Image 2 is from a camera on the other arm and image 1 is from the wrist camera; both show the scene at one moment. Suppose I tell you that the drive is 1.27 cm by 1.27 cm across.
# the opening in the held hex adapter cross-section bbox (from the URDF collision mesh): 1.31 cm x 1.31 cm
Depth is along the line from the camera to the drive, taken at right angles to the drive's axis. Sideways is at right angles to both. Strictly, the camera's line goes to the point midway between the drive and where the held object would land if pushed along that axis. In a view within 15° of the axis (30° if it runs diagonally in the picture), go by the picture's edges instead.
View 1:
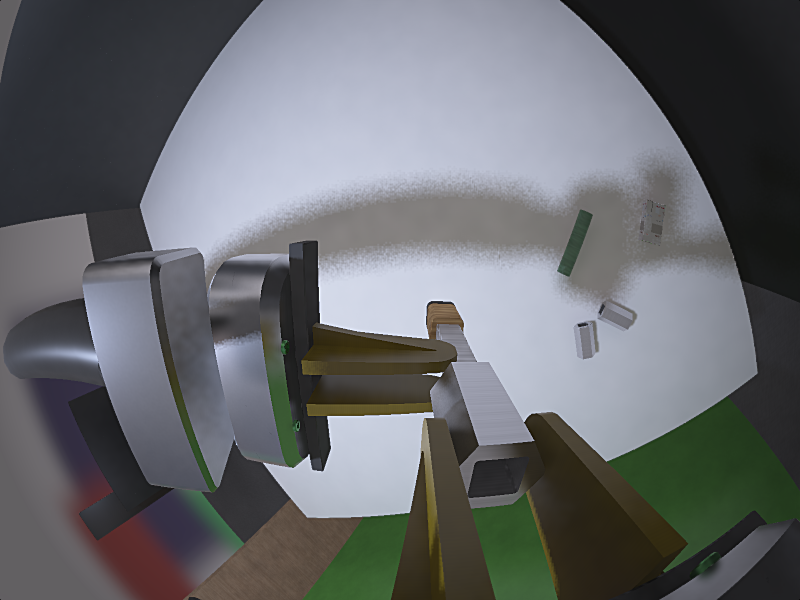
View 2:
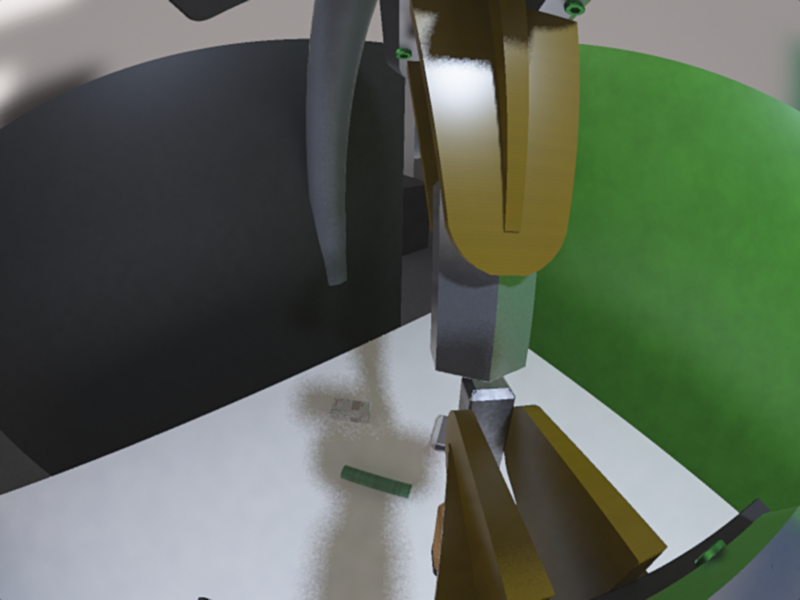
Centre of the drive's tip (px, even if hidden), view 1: (466, 390)
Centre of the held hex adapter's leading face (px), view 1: (466, 390)
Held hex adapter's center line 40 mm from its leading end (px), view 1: (495, 472)
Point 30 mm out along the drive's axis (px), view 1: (482, 441)
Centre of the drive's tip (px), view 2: (488, 380)
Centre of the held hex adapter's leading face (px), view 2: (475, 358)
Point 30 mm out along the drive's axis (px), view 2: (499, 269)
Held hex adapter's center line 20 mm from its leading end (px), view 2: (481, 280)
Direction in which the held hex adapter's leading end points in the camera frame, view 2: [0.00, 0.97, 0.24]
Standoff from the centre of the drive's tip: 8 mm
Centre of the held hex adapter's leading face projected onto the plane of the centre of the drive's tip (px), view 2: (473, 384)
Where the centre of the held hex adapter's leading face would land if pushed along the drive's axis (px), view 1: (463, 380)
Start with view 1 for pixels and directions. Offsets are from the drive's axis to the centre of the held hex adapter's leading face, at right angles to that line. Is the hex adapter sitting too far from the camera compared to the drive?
No
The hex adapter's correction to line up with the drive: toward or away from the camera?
Away
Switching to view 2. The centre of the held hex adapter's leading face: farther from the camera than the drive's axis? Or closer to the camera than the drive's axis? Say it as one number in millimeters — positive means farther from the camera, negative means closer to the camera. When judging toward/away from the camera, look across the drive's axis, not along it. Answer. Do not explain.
-3
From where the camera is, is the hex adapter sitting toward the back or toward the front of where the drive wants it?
front
